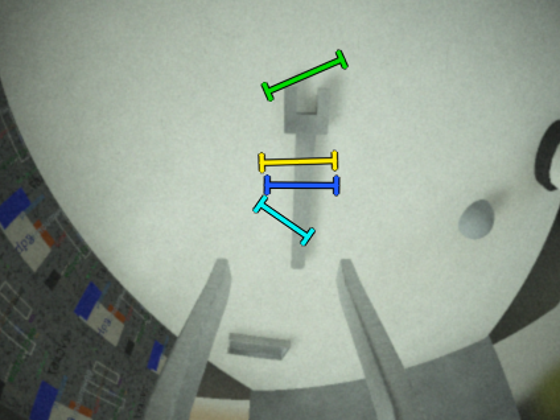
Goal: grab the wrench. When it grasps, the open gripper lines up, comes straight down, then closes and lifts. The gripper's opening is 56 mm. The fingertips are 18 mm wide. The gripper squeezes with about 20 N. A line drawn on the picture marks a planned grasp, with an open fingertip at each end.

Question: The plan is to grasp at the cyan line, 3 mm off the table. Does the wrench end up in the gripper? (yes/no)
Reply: no
